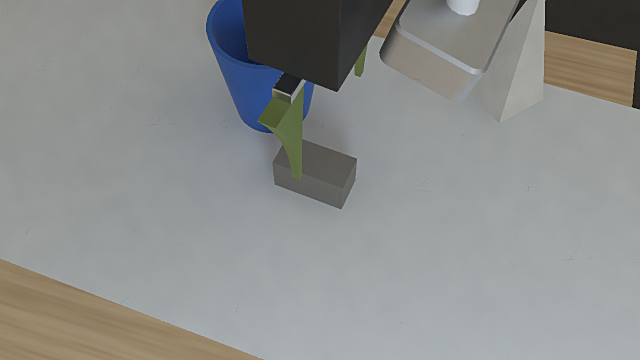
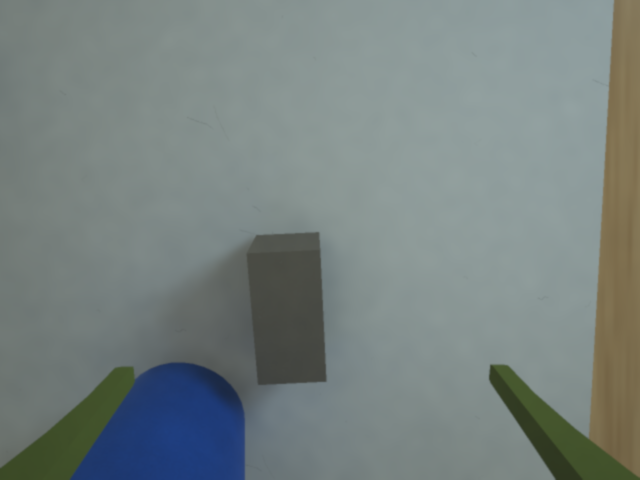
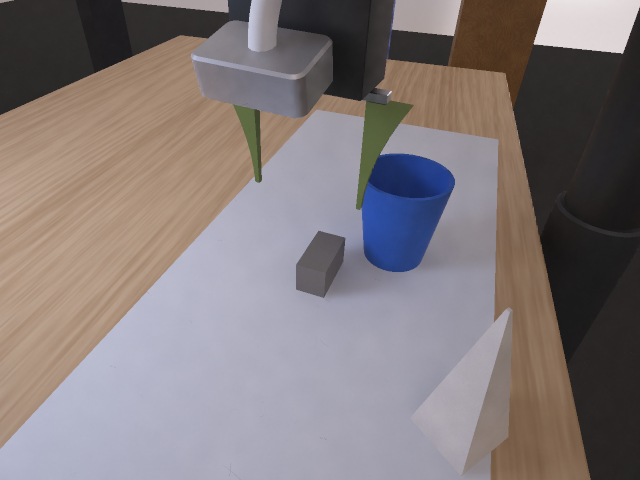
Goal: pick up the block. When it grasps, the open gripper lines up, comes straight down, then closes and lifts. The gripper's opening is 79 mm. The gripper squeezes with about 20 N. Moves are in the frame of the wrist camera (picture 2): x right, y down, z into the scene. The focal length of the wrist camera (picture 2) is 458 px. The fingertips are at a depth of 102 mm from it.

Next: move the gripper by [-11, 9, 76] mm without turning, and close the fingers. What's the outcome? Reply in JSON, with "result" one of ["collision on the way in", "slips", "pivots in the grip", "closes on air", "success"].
{"result": "success"}
